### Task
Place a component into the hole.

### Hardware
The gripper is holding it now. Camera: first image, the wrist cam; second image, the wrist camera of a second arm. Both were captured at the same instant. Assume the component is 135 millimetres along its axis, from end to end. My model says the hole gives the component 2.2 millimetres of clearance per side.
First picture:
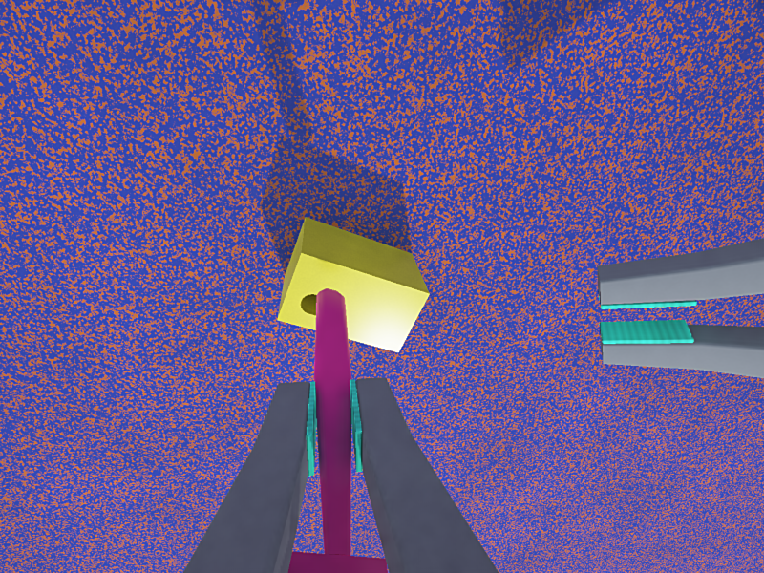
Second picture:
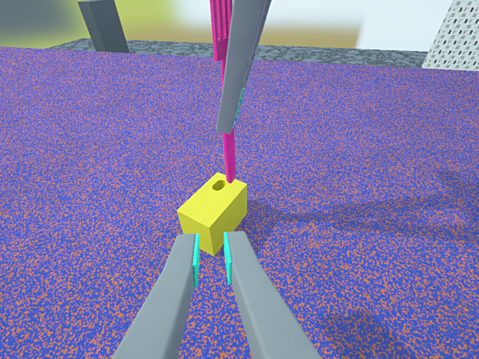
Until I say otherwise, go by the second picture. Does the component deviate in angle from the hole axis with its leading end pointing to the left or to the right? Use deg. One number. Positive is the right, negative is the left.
0.0
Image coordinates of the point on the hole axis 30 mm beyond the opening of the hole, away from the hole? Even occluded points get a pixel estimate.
(216, 158)
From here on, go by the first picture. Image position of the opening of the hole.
(318, 306)
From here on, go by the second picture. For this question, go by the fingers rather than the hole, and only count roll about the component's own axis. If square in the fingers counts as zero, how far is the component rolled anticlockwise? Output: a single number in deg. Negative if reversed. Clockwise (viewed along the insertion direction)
-18.2
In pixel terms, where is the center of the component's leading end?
(231, 181)
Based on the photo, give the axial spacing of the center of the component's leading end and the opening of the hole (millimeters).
11
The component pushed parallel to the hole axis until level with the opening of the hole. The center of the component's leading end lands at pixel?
(231, 190)
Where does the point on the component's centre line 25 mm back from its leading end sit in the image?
(229, 157)
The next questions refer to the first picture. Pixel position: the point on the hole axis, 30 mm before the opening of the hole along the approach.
(317, 350)
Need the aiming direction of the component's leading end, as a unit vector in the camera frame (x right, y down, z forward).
[-0.12, -0.49, 0.86]
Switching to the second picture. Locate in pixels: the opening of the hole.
(219, 185)
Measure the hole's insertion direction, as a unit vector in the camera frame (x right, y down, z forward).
[0.02, 0.75, 0.66]
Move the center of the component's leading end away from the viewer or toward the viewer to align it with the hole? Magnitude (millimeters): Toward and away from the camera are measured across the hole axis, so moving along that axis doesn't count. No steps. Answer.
9 mm away
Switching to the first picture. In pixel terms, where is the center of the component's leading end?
(330, 293)
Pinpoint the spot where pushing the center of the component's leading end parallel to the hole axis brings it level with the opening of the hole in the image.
(330, 279)
